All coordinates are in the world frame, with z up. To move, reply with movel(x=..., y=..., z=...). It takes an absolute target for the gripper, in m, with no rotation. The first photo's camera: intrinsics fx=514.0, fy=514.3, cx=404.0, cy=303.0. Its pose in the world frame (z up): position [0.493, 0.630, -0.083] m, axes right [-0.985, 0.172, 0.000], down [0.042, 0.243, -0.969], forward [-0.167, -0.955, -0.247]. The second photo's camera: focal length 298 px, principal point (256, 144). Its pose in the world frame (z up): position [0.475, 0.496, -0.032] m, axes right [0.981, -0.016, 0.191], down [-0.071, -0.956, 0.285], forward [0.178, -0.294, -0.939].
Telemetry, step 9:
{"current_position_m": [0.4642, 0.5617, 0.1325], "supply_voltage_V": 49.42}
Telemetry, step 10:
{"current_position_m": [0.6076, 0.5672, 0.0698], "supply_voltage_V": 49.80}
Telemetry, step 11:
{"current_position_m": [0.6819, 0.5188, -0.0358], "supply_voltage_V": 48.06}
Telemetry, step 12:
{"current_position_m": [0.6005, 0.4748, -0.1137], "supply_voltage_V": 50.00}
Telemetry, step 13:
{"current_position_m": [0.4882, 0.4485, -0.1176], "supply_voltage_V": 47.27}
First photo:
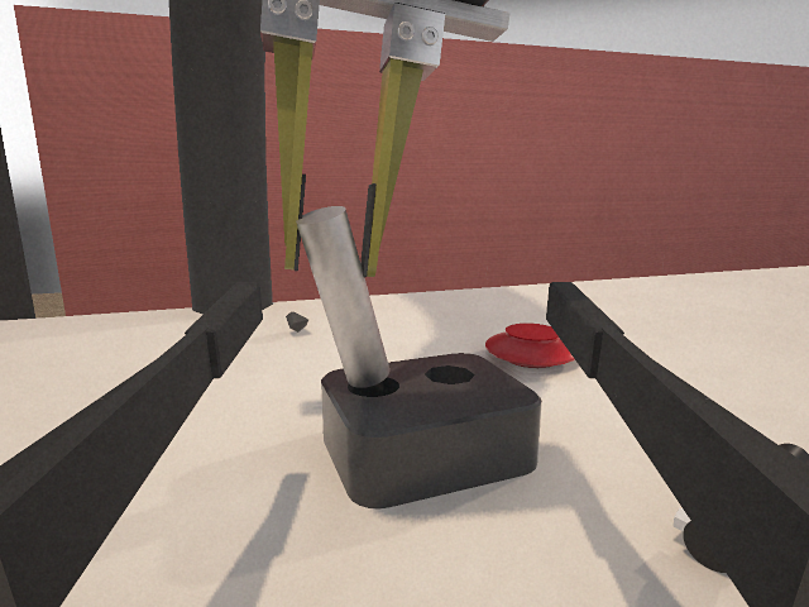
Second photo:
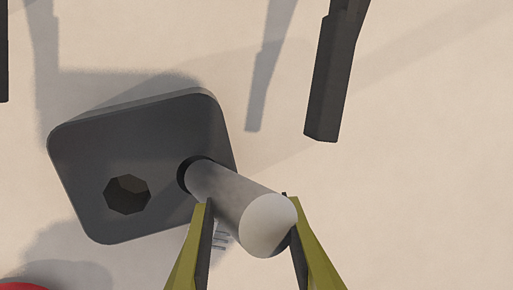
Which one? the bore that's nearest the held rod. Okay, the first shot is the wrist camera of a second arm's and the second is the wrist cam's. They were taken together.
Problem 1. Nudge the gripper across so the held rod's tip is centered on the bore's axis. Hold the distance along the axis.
movel(x=0.4862, y=0.4473, z=-0.1176)

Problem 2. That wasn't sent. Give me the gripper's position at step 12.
[0.6005, 0.4748, -0.1137]

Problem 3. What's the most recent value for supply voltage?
47.27 V
